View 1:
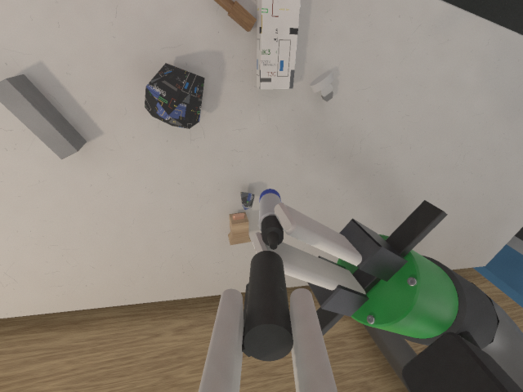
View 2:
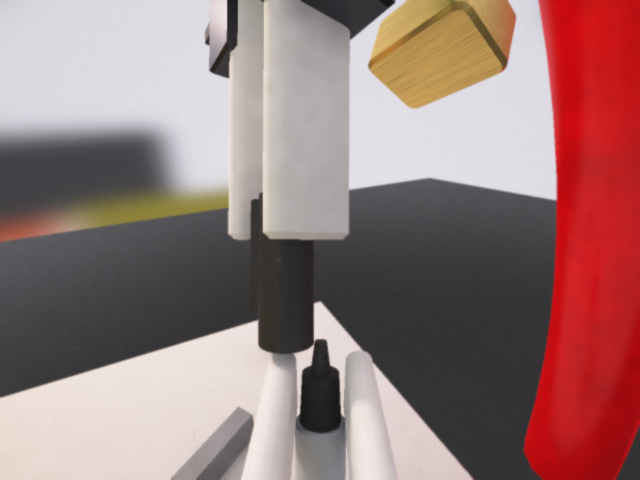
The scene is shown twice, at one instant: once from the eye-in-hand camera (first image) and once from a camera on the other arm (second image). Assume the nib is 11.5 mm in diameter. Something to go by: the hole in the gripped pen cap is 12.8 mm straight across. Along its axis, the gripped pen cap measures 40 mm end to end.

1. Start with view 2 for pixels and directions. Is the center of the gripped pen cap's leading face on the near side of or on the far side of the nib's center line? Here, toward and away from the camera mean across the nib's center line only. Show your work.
View 2: leading end at (286, 343), nib at (320, 340)
View 1: leading end at (266, 264), nib at (273, 246)
Let g be the gap along the axis, d the offset away from view 2's camera, and s the offset to the right in view 2
s ≈ -9.3 mm
In view 2 it looks -0.8 mm out along the axis: 0.95 g + 0.32 d + 0.02 s = -0.8
In view 1 it looks -3.6 mm across the axis (right is positive): -0.81 d + 0.59 s = -3.6
Solving: g = 0.1 mm, d = -2.3 mm
So: near side
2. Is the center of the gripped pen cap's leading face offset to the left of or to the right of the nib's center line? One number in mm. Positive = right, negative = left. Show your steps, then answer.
Leading end at (286, 343), nib at (320, 340)
Gap along the axis ≈ 0.2 mm
Pushed straight on, it lands at (286, 344)
Its miss has a component of 34.5 px left
Scale that way ≈ 3.69 px/mm
Offset = 34.5 / 3.69 = 9.3 mm
So: -9.3
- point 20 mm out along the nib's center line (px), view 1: (275, 274)
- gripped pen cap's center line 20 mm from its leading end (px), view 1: (267, 295)
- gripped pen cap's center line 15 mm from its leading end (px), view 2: (286, 287)
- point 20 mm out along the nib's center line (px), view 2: (321, 268)
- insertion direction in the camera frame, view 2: [-0.01, 1.00, 0.00]
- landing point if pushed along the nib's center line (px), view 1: (266, 264)
